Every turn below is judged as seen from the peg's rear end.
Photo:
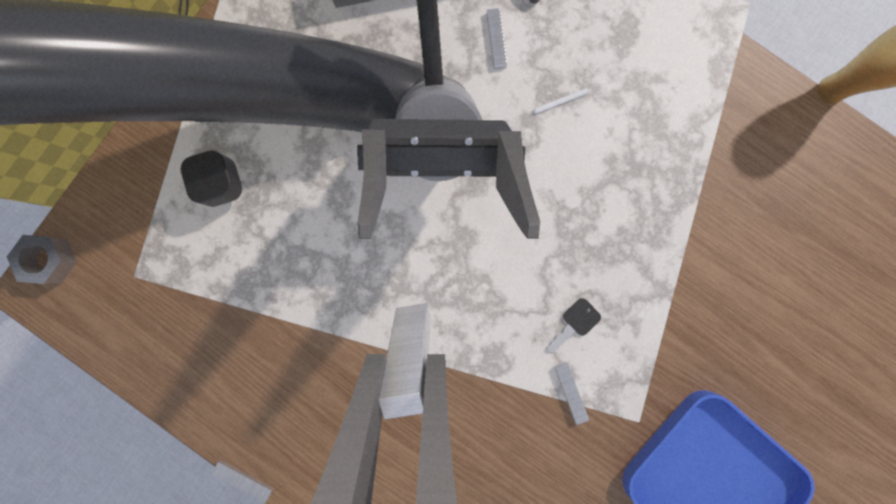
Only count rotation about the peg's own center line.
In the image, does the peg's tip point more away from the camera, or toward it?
Away
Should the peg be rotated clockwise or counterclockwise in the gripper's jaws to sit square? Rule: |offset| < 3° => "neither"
Clockwise
